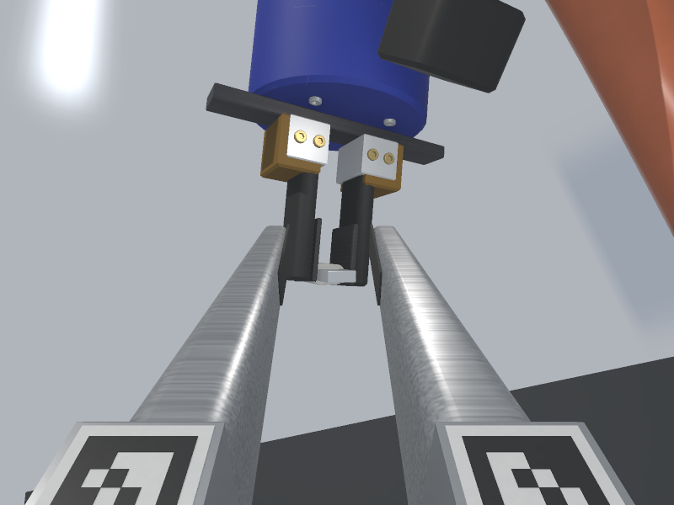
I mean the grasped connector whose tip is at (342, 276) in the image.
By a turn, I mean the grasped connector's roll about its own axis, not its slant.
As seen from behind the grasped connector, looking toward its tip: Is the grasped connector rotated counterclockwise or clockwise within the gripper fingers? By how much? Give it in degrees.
6.4° clockwise
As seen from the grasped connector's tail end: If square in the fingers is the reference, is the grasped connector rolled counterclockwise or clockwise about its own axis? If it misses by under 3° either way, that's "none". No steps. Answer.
Clockwise
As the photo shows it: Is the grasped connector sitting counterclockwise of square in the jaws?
Yes
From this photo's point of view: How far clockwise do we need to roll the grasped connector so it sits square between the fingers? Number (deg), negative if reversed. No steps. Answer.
6.4
